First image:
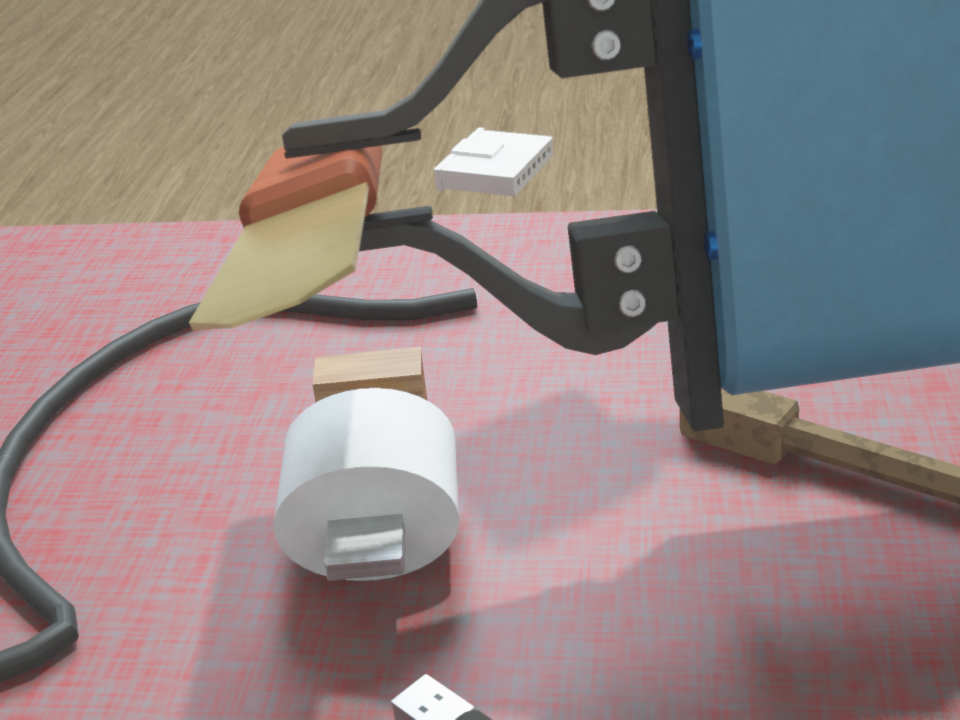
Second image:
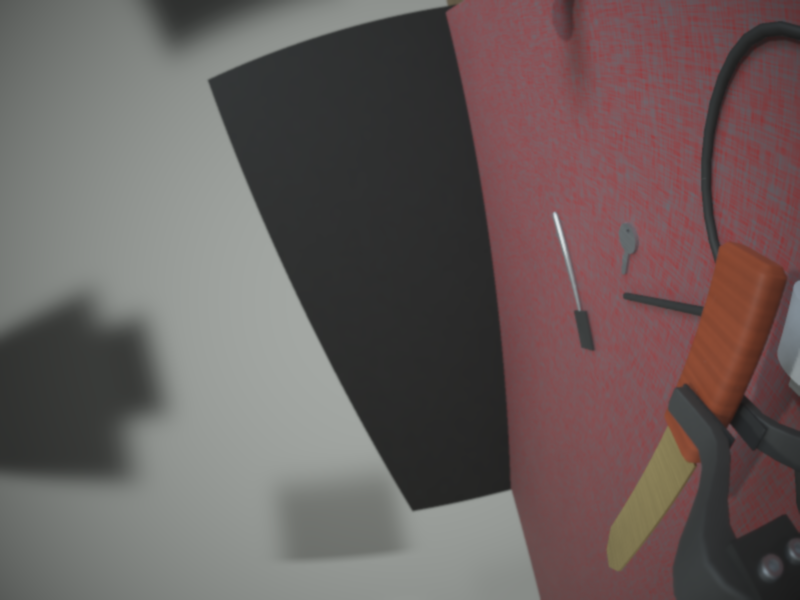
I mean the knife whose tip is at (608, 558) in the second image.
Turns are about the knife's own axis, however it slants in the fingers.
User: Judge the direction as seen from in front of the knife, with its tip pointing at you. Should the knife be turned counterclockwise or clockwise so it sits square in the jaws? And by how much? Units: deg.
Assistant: 12° clockwise
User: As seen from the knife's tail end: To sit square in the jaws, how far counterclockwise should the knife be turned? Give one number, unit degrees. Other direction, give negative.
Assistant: +12
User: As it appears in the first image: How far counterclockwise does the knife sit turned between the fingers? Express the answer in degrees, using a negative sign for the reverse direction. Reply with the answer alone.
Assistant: +12
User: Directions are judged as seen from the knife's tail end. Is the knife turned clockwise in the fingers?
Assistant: yes
